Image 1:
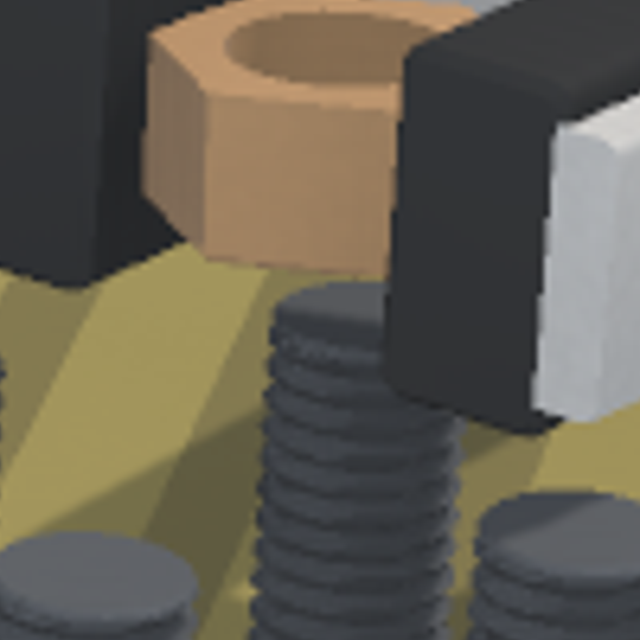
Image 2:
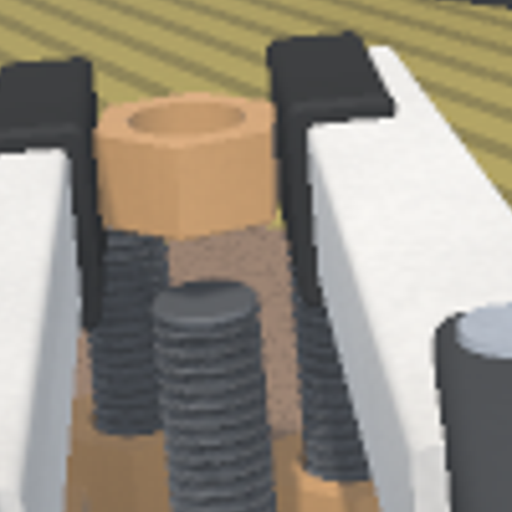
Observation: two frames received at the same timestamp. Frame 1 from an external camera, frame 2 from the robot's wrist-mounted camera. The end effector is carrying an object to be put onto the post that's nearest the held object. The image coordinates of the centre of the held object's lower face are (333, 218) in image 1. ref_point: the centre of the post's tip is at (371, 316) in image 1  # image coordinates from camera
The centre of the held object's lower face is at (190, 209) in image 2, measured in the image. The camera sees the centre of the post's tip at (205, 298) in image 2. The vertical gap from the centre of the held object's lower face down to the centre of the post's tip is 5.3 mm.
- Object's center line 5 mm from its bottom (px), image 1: (337, 93)
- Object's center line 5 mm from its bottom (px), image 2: (187, 142)
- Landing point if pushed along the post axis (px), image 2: (197, 278)
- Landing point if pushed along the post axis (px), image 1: (323, 347)

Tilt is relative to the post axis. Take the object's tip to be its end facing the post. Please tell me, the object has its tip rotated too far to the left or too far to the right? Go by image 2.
Too far to the left.

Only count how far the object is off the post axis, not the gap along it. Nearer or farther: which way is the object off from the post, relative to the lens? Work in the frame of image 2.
Farther

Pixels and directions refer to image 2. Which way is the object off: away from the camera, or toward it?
away

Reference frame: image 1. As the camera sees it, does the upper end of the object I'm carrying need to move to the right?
Yes
